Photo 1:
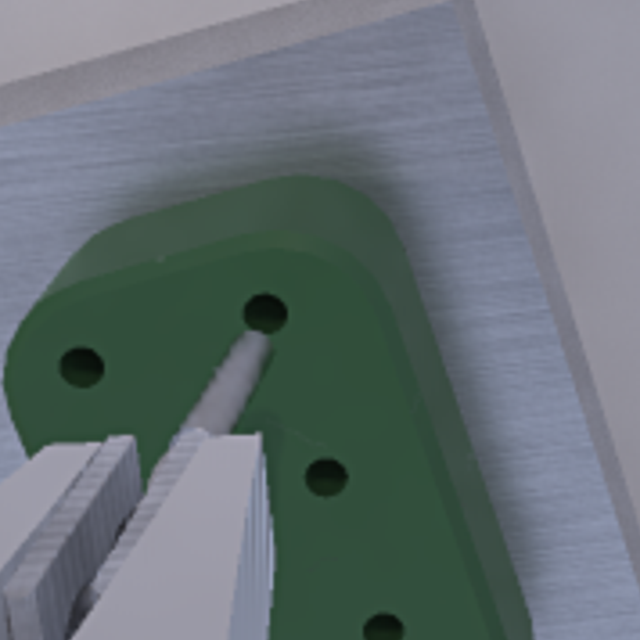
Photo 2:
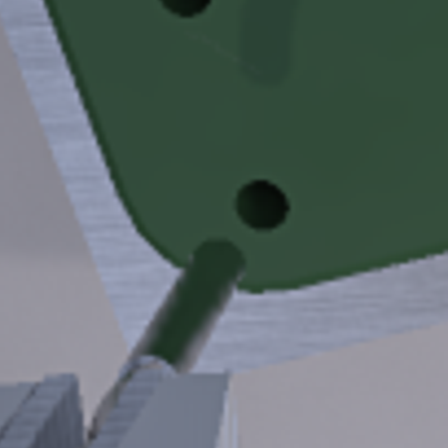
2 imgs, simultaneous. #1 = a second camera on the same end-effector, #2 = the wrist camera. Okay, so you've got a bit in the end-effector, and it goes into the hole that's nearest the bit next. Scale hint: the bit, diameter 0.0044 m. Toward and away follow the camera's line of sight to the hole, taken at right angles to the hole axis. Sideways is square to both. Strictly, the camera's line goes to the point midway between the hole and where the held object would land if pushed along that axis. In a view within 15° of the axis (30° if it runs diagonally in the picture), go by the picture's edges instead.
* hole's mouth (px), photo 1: (265, 314)
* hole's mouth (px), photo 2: (262, 205)
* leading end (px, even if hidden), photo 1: (253, 350)
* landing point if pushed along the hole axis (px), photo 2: (258, 210)
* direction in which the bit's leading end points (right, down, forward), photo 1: [-0.07, -0.29, 0.96]
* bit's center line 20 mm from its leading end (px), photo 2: (162, 359)
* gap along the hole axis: 12.2 mm
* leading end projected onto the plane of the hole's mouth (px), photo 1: (268, 309)
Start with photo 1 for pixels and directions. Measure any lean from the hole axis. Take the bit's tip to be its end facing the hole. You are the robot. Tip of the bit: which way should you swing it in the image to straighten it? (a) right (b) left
b
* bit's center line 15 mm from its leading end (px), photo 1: (219, 409)
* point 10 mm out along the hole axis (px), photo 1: (252, 347)
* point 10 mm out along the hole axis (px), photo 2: (230, 246)
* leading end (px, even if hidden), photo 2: (219, 261)
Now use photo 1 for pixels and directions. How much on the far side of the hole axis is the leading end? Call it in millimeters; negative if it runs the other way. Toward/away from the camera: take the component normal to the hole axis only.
-0.6
